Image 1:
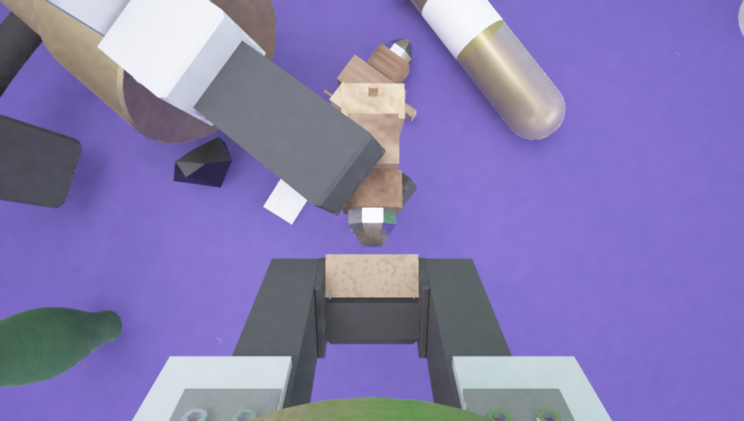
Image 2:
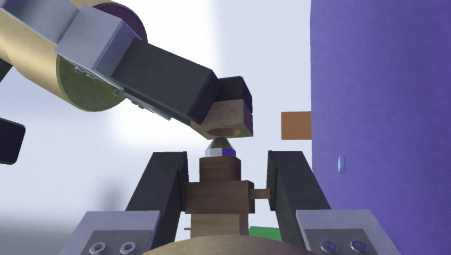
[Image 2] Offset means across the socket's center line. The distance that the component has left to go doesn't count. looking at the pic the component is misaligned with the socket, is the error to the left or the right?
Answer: to the left
